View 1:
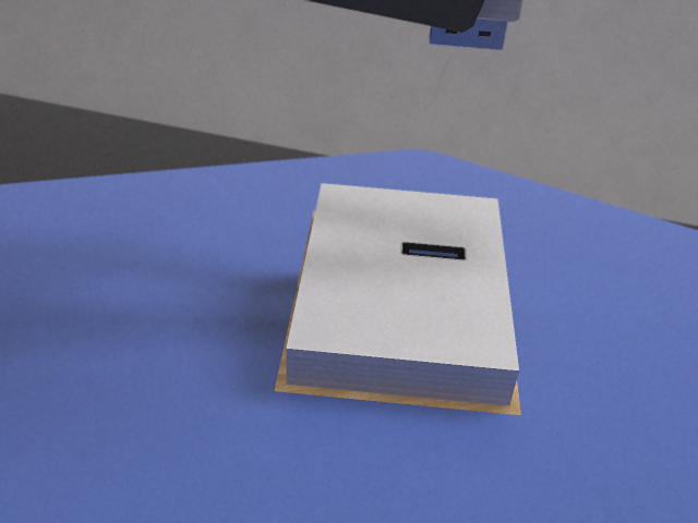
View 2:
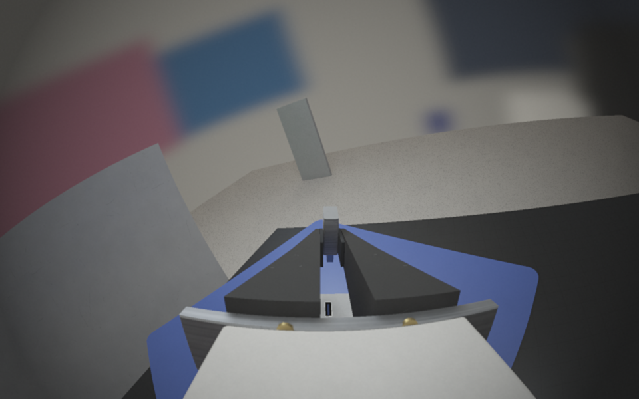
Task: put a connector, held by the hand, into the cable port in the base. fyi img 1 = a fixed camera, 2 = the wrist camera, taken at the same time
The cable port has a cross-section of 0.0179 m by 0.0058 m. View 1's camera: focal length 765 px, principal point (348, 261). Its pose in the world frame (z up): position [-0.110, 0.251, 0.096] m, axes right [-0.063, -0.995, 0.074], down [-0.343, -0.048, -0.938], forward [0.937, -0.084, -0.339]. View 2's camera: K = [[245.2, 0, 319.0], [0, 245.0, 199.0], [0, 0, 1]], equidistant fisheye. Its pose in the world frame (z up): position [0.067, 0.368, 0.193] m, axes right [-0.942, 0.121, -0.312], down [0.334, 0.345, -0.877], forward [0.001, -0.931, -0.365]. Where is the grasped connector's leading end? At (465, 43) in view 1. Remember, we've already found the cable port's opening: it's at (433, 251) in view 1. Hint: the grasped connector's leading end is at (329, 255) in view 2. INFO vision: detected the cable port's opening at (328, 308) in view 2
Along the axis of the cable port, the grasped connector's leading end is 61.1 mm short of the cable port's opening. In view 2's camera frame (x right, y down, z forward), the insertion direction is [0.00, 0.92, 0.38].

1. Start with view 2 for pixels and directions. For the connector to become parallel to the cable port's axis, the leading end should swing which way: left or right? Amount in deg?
0.0°

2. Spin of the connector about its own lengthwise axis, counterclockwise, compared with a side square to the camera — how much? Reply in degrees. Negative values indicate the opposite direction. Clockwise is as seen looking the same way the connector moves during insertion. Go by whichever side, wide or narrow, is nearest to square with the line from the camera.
+2.9

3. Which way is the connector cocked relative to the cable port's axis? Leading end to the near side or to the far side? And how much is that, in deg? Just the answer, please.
Near side, 0.1°

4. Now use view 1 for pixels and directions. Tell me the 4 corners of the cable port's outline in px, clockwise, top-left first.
(402, 242), (464, 247), (465, 260), (401, 254)

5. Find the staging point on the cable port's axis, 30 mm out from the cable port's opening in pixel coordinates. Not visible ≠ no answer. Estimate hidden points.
(447, 159)

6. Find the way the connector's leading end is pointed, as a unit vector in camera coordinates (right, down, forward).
[-0.05, 0.79, 0.61]

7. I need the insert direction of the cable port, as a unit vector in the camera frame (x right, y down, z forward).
[-0.05, 0.79, 0.61]

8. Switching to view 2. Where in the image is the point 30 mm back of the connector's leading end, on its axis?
(330, 221)

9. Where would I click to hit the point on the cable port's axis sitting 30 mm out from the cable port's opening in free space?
(329, 285)

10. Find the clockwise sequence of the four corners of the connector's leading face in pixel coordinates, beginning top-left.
(326, 249), (332, 249), (333, 262), (326, 262)

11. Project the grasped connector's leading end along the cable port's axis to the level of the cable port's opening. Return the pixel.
(328, 308)

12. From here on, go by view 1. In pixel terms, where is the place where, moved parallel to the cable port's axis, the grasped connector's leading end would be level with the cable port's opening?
(434, 250)
